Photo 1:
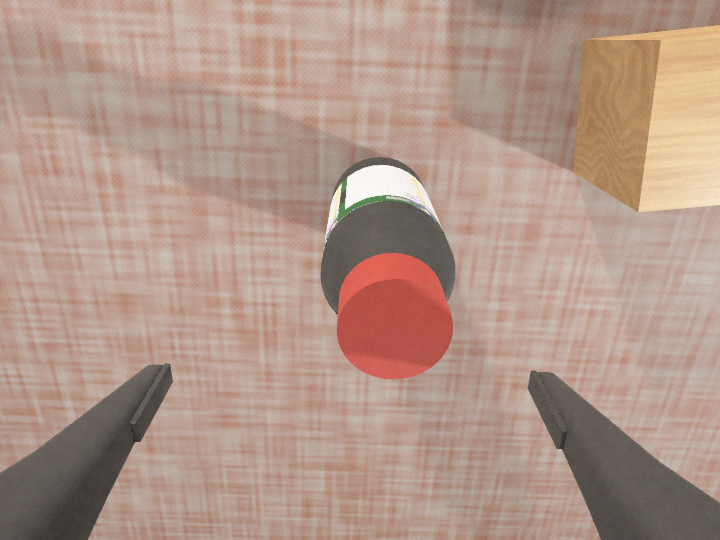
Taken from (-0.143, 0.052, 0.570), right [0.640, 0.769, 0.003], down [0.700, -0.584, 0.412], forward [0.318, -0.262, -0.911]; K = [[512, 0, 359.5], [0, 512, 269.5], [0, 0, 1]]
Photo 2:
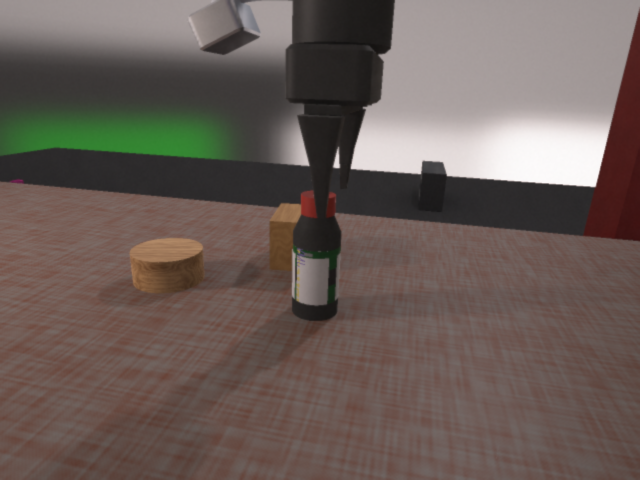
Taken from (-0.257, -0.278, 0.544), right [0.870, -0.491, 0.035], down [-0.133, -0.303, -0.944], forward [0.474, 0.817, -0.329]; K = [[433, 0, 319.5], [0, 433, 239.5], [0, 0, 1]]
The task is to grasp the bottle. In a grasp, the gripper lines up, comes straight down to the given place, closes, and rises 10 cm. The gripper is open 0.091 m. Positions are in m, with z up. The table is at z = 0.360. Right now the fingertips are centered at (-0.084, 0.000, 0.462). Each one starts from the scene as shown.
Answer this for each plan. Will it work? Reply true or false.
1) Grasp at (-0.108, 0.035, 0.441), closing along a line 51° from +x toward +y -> false
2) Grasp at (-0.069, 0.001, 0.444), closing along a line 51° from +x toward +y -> false
